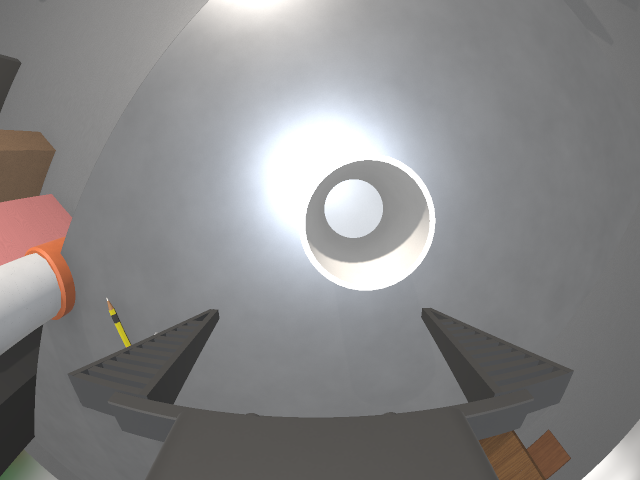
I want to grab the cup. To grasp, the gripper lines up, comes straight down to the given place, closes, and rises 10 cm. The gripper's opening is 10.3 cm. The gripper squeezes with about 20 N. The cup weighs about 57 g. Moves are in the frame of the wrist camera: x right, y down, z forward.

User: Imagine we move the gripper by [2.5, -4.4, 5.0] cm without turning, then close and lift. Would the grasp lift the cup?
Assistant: Yes

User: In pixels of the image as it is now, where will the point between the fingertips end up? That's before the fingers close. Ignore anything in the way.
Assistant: [357, 229]

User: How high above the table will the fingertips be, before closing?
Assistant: 4.7 cm

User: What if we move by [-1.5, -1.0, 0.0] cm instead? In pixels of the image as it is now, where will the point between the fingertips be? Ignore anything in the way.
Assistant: [289, 295]

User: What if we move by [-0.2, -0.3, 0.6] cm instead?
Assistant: [315, 307]

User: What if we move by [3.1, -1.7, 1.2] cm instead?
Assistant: [378, 278]

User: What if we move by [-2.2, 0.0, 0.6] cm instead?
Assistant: [278, 313]

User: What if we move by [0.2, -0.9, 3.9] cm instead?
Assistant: [323, 286]

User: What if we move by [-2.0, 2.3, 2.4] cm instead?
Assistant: [286, 343]

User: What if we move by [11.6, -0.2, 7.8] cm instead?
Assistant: [463, 282]

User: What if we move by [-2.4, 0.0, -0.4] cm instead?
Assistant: [270, 317]
